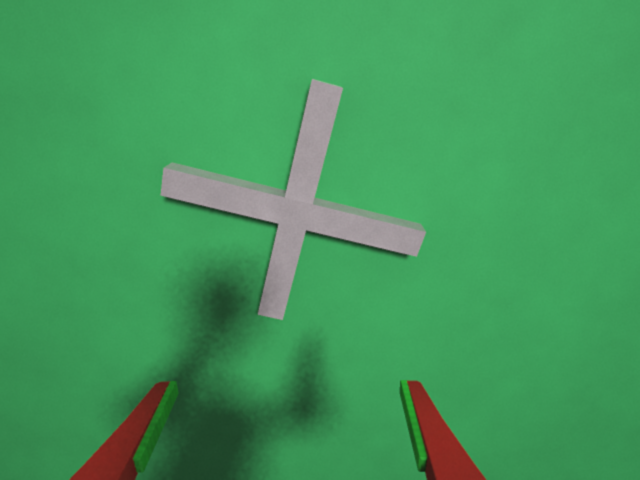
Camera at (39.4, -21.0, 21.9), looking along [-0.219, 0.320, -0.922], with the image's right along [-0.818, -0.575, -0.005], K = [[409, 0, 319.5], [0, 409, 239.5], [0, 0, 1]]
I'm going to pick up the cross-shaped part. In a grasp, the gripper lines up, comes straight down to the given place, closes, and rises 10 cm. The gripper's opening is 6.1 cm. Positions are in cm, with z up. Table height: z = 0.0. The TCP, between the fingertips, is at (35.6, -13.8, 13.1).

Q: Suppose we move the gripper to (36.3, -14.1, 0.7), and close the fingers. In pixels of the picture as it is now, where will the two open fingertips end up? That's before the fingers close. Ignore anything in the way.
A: (241, 215) and (352, 214)

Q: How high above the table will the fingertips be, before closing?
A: 0.7 cm

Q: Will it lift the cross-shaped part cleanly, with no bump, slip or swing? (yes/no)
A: no

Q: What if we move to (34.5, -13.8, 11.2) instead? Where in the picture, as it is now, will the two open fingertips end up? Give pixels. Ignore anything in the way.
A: (225, 360) and (414, 359)

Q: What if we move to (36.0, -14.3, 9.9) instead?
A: (203, 305) and (382, 304)

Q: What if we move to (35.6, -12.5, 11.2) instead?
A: (177, 372) and (363, 371)

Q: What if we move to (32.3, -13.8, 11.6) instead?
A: (280, 399) and (468, 398)

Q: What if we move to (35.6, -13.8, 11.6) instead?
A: (193, 351) and (391, 350)

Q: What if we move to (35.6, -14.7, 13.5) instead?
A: (188, 375) and (423, 373)

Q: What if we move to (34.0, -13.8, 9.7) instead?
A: (247, 339) and (417, 338)
